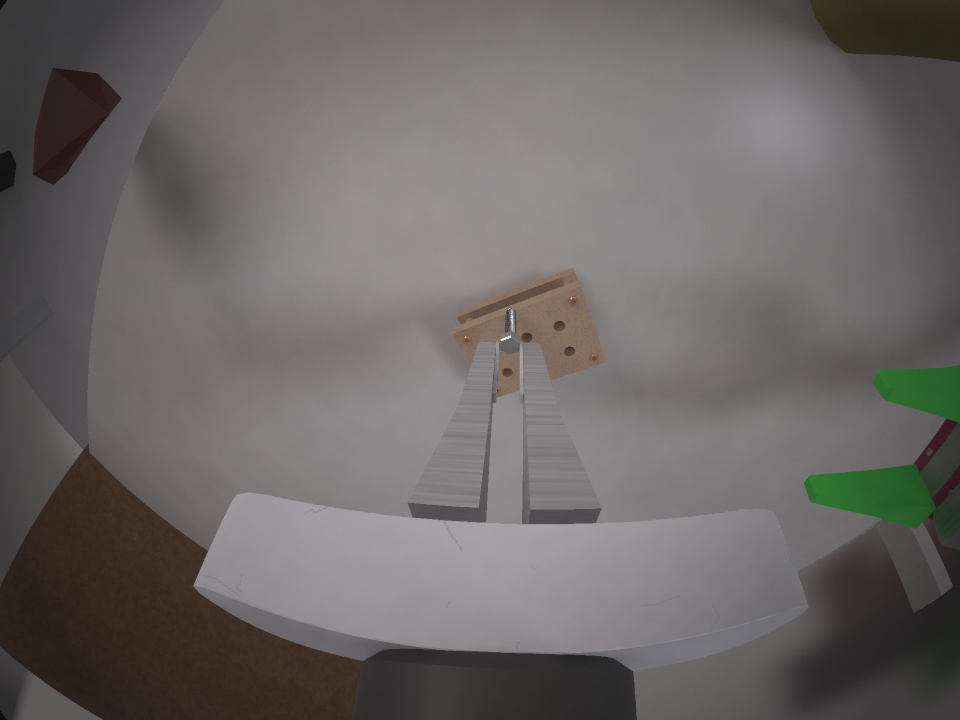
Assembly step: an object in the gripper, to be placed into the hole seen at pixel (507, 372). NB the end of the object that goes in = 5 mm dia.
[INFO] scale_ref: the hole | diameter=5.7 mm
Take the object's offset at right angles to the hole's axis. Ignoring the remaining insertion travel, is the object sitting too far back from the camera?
No.
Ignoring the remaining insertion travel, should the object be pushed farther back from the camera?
Yes.
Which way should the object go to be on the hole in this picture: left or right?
left
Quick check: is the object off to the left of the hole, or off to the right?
It's off to the right.
